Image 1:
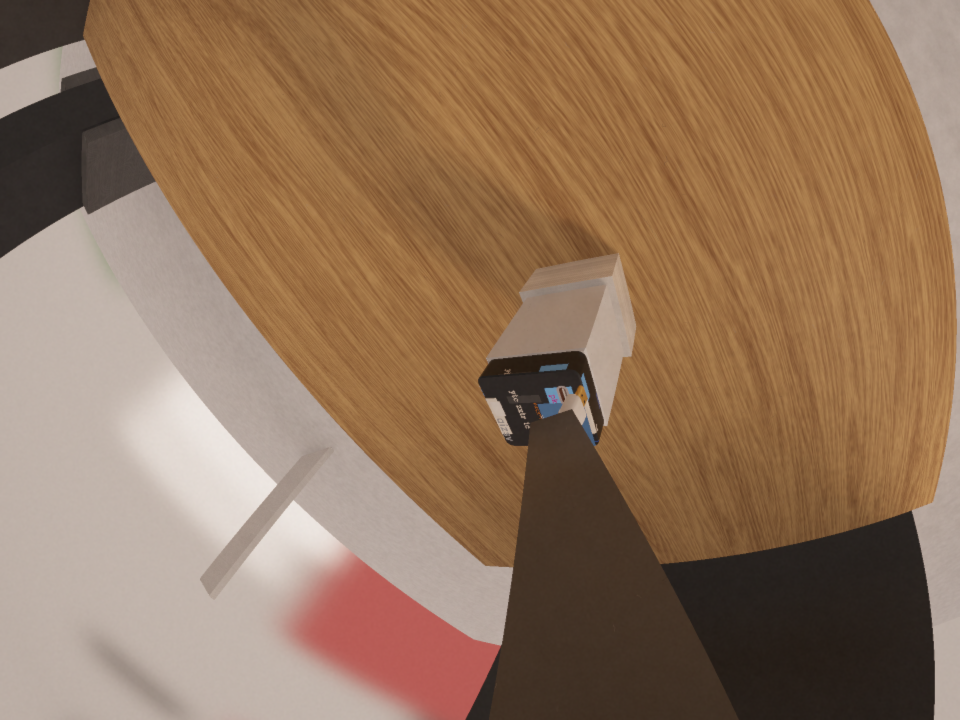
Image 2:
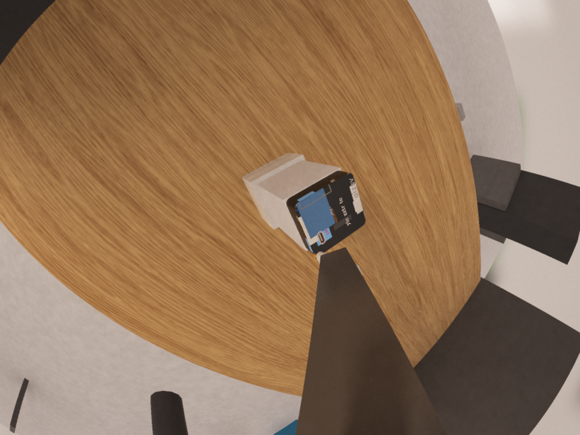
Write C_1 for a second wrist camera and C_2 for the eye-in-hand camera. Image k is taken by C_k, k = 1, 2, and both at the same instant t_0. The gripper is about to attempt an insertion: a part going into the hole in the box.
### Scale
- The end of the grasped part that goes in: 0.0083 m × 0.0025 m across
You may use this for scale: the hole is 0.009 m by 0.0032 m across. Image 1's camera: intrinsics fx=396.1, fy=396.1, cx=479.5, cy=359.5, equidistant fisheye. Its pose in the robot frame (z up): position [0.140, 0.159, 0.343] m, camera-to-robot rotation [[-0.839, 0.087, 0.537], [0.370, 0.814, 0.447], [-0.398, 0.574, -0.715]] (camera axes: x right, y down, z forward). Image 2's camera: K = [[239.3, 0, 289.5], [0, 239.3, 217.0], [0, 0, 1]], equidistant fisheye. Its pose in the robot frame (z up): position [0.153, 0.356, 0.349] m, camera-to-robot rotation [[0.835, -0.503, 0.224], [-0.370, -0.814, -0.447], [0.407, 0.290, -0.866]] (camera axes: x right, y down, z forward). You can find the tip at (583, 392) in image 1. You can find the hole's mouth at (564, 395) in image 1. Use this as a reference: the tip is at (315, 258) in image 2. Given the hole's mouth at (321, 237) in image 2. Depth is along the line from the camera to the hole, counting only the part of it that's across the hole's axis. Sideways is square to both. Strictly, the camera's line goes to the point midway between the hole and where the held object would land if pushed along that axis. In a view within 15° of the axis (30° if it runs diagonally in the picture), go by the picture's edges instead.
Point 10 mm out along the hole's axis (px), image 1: (558, 410)
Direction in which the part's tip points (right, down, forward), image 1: [0.49, -0.67, 0.55]
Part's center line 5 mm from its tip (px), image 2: (319, 259)
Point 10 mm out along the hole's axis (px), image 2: (329, 243)
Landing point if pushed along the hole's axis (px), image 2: (310, 253)
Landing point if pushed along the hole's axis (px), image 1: (586, 381)

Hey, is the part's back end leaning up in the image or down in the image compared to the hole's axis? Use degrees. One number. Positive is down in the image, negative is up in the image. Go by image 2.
-12

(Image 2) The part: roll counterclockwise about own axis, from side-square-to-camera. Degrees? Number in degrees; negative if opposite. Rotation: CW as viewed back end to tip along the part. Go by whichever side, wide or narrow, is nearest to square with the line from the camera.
-35

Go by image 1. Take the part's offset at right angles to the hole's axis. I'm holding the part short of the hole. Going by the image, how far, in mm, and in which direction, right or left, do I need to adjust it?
7.2 mm, left

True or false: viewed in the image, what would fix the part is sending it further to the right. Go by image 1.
False

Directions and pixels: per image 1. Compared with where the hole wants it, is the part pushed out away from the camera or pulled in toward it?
Pulled in
